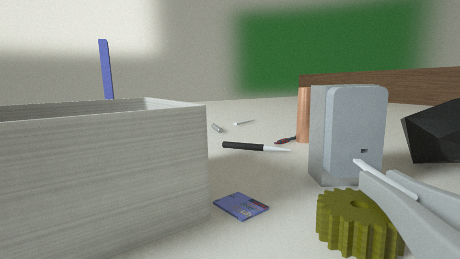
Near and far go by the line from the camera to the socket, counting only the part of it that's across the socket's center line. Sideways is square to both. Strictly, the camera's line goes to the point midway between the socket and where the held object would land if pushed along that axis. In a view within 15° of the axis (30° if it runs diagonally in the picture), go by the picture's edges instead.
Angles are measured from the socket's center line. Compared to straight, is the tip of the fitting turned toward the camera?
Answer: No
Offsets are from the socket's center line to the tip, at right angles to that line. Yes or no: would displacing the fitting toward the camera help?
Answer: No
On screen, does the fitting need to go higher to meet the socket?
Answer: Yes
